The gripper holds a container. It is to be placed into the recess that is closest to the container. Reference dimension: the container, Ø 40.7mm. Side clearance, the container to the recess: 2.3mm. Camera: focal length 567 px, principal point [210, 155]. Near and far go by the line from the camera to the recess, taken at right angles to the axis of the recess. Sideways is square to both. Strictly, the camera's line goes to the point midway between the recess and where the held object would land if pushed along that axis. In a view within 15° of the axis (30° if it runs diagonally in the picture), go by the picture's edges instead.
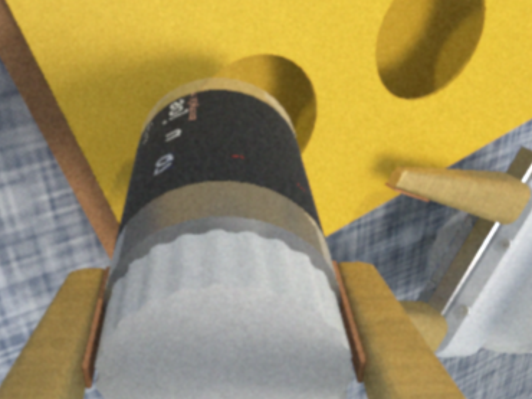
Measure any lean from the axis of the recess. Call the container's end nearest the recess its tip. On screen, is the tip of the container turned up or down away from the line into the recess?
up

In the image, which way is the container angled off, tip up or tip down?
Tip up

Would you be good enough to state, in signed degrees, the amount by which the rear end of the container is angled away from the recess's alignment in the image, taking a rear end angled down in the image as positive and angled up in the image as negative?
+18°

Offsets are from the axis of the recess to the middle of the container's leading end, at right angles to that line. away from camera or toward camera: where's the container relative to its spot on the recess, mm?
toward camera, 17.1 mm

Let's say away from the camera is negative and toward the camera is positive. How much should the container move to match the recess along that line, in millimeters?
-17.1 mm

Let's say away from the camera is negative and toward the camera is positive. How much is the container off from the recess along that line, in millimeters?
+17.1 mm

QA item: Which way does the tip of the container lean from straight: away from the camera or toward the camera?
The tip leans 15° away from the camera.
